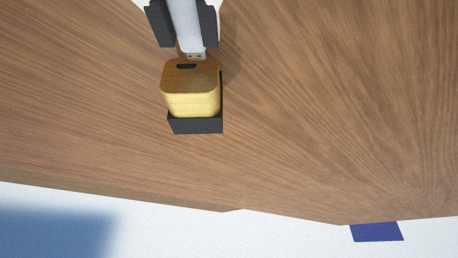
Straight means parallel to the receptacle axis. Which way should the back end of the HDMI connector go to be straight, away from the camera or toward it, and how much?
Away from the camera, 6 degrees.
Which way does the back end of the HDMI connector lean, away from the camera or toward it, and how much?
Toward the camera, 6 degrees.
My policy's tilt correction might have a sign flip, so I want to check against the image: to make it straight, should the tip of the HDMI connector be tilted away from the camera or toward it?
The tip should be tilted toward the camera.
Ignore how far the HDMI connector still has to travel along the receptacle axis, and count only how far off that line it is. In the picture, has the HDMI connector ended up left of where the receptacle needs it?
No
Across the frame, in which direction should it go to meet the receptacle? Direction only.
left
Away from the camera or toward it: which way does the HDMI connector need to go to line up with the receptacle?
away
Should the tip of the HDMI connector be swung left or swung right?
It should be swung left.
